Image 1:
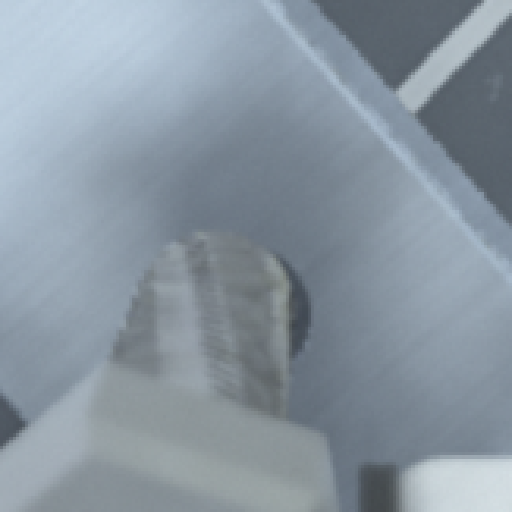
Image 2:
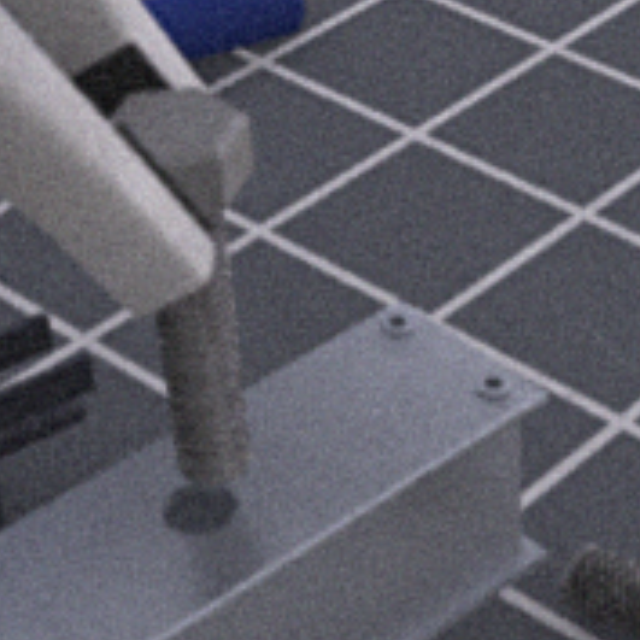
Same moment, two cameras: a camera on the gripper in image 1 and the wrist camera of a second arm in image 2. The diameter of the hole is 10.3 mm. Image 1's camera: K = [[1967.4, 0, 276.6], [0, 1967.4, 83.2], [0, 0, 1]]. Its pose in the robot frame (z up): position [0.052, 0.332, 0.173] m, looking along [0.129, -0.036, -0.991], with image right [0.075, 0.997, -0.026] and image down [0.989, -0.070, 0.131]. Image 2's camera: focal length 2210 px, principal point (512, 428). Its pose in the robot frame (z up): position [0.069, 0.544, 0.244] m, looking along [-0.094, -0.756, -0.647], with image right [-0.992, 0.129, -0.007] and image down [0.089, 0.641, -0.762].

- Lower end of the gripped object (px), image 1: (216, 306)
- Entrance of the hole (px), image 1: (234, 317)
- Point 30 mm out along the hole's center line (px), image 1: (205, 464)
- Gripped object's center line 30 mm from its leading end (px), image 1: (179, 461)
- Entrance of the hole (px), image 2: (199, 508)
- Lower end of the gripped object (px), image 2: (214, 462)
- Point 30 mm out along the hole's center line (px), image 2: (175, 329)
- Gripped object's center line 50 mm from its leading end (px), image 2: (173, 137)
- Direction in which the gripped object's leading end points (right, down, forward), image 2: [0.01, 0.76, 0.65]
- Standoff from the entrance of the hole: 7.3 mm
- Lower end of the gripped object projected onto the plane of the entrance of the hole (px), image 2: (219, 503)
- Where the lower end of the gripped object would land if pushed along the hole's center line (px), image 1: (222, 279)
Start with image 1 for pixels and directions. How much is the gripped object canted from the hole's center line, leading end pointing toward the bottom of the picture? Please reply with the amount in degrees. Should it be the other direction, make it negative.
0
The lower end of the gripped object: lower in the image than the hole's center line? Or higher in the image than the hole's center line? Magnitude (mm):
Higher, 2.6 mm
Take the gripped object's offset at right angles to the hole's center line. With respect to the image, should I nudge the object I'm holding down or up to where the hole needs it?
down
